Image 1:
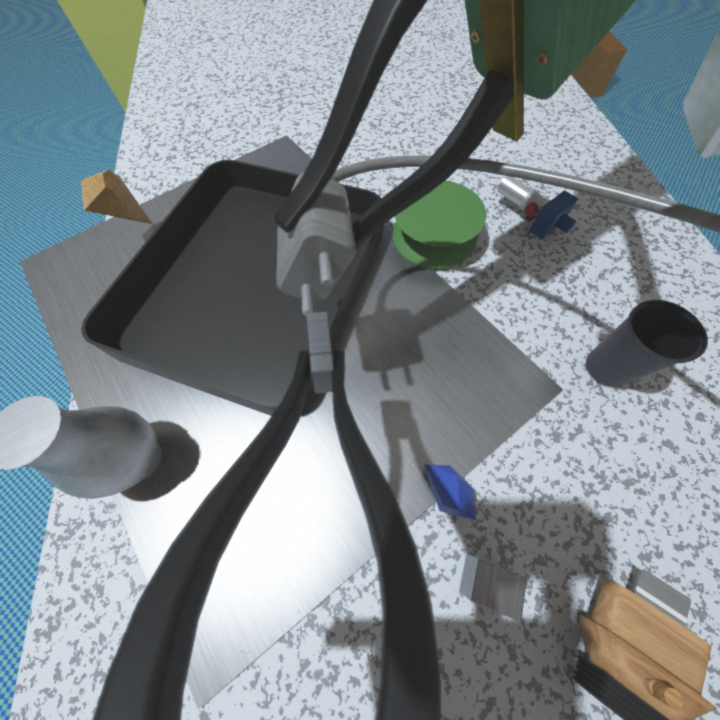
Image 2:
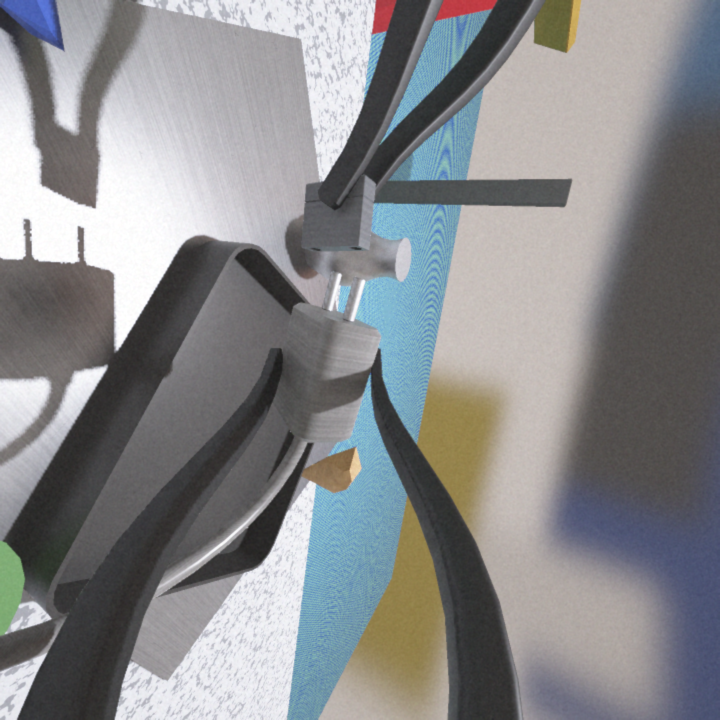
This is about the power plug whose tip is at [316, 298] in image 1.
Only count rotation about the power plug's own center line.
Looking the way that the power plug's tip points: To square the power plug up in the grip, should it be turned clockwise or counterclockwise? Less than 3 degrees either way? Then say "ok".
Counterclockwise
